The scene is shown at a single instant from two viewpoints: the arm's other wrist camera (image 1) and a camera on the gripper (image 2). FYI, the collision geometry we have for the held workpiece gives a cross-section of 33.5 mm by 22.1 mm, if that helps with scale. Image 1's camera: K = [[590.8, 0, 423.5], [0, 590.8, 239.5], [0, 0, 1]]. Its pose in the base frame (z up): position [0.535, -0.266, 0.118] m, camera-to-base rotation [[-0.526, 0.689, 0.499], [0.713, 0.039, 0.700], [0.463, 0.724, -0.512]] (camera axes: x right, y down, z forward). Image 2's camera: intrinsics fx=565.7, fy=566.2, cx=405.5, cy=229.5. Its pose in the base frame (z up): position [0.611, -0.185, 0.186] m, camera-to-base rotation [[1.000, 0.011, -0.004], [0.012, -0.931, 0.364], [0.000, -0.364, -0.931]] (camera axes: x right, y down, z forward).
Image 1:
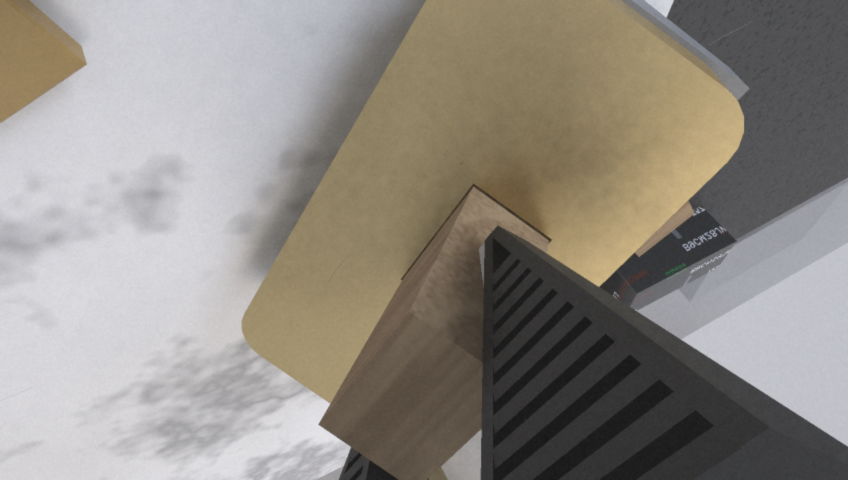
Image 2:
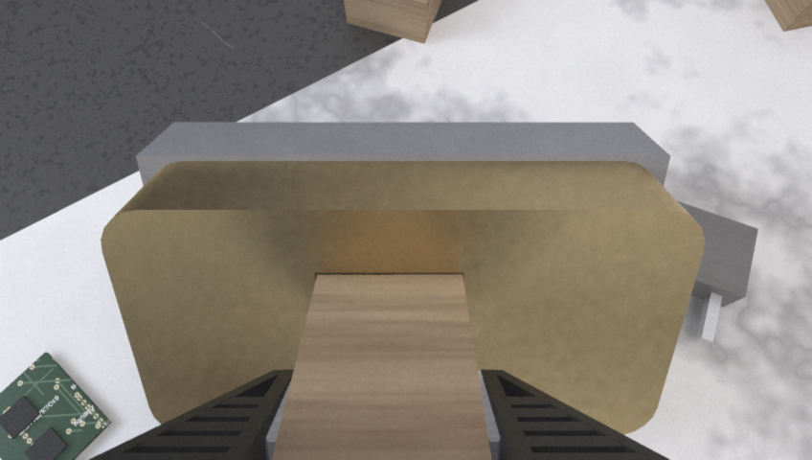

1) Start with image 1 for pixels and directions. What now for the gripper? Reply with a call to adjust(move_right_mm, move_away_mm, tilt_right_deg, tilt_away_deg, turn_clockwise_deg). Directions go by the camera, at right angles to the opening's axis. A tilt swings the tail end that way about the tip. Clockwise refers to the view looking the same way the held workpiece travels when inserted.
adjust(0.1, -0.1, 0, 0, 0)
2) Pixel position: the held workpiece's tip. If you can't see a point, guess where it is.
[471, 261]
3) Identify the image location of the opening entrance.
[472, 260]
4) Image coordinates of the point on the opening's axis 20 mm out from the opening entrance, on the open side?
[455, 303]
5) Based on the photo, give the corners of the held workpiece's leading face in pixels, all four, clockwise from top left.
[473, 186], [548, 240], [470, 327], [402, 279]
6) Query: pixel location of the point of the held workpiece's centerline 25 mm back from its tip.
[449, 316]
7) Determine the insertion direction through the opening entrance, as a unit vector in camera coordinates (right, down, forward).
[0.26, -0.44, 0.86]
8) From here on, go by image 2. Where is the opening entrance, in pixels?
[390, 312]
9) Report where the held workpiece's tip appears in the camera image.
[390, 313]
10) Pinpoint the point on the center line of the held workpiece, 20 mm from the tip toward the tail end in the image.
[388, 371]
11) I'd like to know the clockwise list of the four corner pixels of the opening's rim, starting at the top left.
[314, 272], [464, 272], [459, 349], [321, 349]
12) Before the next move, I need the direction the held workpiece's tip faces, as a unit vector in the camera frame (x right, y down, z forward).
[0.00, -0.48, 0.88]
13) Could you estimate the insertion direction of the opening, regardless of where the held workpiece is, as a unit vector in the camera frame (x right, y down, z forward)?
[0.00, -0.48, 0.88]
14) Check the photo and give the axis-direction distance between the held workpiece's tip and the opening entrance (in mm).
0
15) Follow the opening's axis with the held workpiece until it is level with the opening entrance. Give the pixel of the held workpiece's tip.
[390, 312]
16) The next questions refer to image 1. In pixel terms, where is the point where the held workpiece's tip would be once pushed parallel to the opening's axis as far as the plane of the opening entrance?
[471, 261]
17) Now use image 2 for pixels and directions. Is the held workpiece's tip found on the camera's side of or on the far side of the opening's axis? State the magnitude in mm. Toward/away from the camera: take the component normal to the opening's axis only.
0 mm
